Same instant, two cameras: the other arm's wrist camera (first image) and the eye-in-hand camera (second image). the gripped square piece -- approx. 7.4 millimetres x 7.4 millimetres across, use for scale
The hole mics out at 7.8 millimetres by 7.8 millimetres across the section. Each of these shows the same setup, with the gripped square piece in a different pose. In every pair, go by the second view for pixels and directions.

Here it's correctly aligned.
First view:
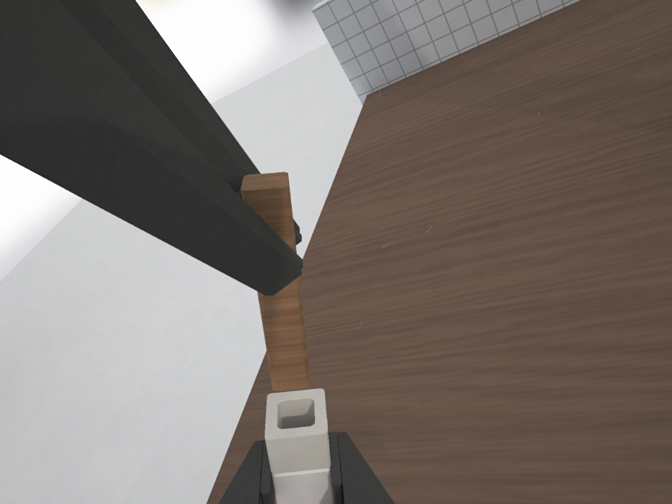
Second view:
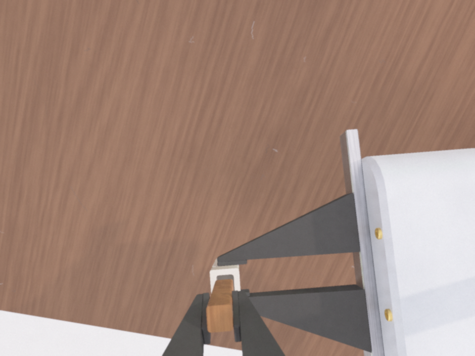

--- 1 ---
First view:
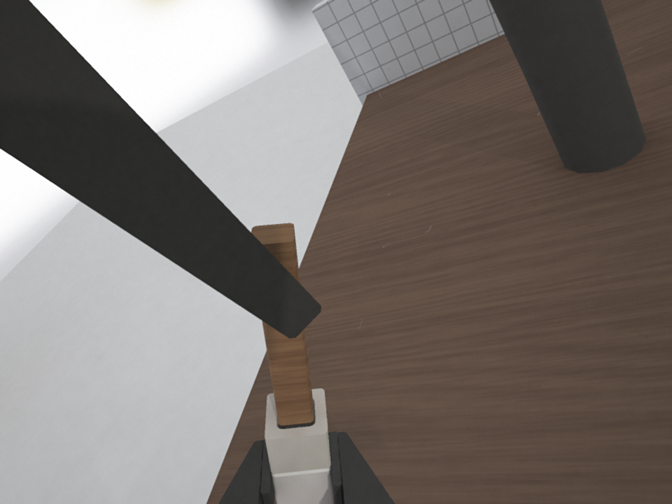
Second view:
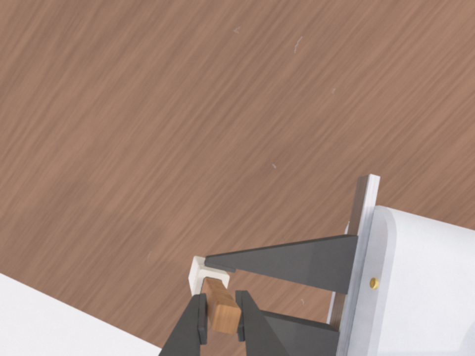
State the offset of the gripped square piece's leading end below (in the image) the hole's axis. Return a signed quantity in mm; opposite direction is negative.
0
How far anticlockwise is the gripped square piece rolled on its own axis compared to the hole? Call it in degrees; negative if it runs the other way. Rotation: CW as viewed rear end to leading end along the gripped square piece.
0
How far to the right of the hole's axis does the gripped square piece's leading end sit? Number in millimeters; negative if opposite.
0
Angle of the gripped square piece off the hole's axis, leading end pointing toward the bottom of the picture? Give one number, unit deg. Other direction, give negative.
0
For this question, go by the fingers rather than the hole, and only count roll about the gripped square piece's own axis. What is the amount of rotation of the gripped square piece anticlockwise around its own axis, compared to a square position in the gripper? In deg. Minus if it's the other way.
-18
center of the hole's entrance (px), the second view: (211, 287)

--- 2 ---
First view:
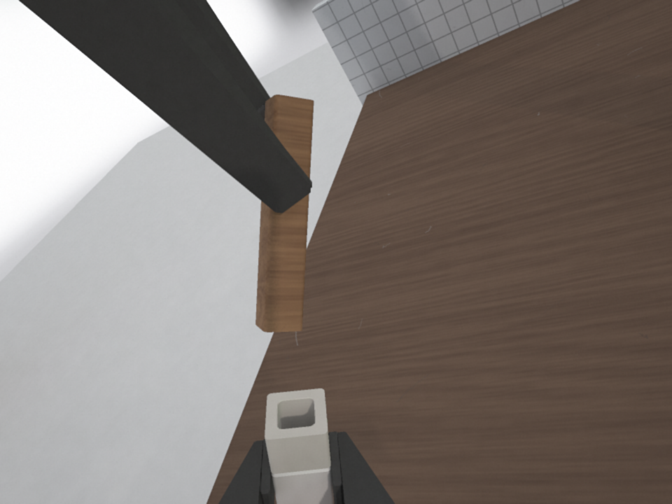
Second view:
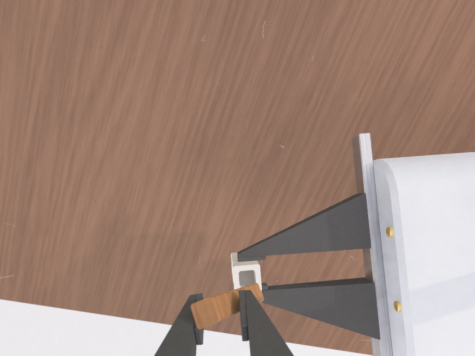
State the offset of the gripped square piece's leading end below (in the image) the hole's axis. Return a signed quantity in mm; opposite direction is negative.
1
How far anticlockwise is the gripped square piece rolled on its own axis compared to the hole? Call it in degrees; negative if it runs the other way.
19
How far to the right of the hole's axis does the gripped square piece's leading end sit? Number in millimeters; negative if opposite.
1
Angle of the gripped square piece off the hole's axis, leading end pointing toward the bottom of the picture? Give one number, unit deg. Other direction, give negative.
6
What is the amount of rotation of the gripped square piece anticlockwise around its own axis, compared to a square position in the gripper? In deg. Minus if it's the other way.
17
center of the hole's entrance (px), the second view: (247, 279)
